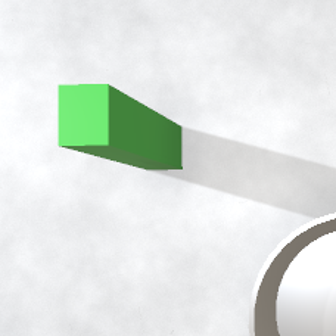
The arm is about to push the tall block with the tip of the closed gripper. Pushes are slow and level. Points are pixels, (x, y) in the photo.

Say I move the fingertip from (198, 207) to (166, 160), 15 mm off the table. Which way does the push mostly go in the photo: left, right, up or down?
up

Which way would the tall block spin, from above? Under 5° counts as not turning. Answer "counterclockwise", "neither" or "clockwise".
neither
